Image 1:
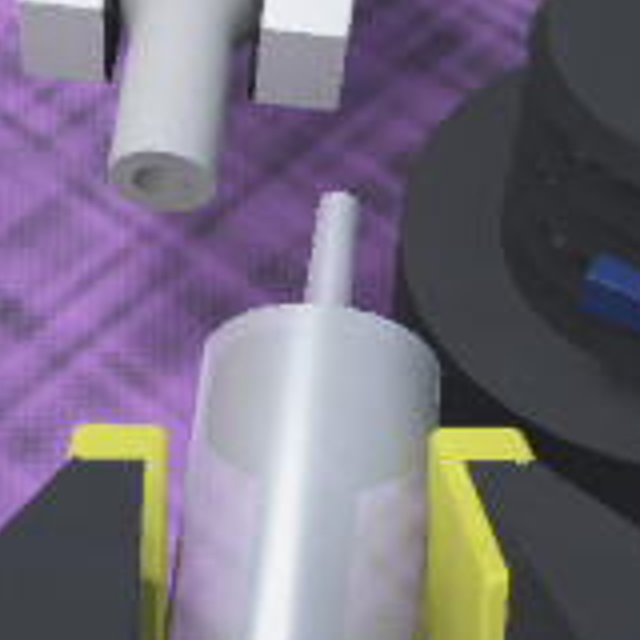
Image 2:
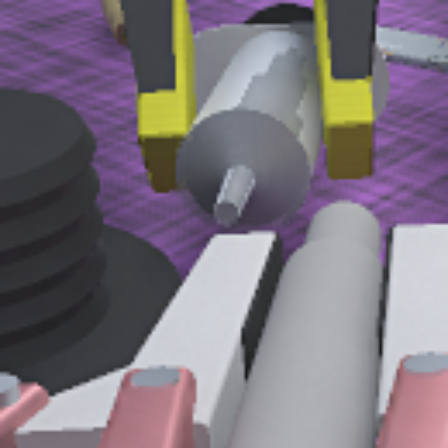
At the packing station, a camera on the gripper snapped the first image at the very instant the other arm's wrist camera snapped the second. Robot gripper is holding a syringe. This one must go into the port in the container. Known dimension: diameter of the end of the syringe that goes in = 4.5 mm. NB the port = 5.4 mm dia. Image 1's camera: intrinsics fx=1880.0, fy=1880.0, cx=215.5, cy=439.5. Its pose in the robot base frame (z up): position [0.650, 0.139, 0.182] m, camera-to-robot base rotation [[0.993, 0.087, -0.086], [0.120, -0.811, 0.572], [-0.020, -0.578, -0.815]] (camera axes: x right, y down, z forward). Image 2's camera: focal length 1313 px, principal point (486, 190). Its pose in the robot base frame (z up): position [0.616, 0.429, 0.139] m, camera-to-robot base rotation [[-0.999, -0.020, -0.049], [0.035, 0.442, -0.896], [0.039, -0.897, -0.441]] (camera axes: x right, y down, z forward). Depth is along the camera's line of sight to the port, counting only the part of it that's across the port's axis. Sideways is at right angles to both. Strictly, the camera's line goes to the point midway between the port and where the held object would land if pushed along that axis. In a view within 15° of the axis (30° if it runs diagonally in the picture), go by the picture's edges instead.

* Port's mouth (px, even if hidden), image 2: (344, 236)
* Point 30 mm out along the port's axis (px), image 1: (117, 464)
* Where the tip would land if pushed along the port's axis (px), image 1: (341, 182)
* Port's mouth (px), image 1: (161, 182)

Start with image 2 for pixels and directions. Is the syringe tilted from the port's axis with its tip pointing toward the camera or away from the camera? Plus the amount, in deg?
Away, 2°

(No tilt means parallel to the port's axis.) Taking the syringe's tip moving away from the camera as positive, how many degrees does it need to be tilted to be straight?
-2°
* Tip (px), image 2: (225, 213)
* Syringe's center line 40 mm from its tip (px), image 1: (297, 594)
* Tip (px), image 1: (339, 203)
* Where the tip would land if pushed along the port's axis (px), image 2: (223, 218)
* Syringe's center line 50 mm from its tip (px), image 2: (267, 116)
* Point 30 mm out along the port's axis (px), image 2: (356, 178)
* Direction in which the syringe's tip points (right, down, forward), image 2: [0.04, 0.33, -0.94]
